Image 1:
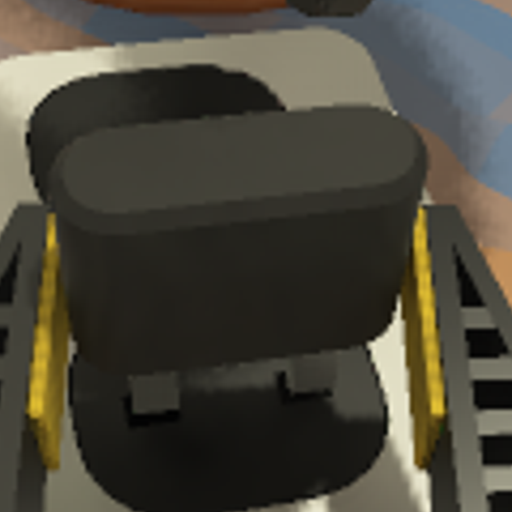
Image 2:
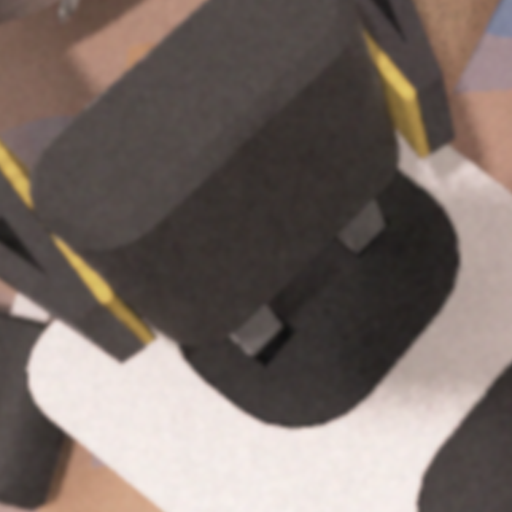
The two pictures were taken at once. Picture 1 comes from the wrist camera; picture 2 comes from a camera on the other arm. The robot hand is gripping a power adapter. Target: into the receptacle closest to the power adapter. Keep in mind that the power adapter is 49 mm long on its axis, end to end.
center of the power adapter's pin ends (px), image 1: (232, 391)
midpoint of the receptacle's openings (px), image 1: (228, 396)
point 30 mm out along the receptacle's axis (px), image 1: (246, 268)
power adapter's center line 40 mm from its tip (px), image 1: (239, 211)
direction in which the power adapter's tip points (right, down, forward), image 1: [-0.09, 0.62, 0.78]
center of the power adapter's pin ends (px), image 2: (310, 282)
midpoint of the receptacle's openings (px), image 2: (315, 283)
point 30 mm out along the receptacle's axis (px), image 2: (246, 195)
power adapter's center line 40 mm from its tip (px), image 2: (220, 137)
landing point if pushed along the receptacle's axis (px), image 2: (313, 286)
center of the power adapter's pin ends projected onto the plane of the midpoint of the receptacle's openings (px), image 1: (231, 396)
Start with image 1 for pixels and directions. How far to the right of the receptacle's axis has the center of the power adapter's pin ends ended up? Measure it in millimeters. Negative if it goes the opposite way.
0
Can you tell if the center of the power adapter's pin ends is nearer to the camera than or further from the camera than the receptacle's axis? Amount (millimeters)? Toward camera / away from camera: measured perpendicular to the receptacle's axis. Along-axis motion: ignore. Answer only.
0 mm
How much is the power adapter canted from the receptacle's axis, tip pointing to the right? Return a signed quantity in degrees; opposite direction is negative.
+3.1
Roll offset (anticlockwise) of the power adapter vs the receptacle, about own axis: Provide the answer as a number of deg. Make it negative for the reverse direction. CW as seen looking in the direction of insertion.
-3.6
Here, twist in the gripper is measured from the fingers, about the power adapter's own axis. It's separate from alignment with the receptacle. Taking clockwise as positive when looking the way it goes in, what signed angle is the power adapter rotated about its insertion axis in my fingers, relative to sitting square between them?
-9.5°
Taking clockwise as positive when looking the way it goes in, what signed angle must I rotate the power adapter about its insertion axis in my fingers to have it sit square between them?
9.5°
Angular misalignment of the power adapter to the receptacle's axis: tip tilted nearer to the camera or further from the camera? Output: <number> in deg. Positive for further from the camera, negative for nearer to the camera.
+1.3
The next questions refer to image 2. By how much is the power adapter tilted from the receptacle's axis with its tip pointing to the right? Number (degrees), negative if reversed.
-2.0
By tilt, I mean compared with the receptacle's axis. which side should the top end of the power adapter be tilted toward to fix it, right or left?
left
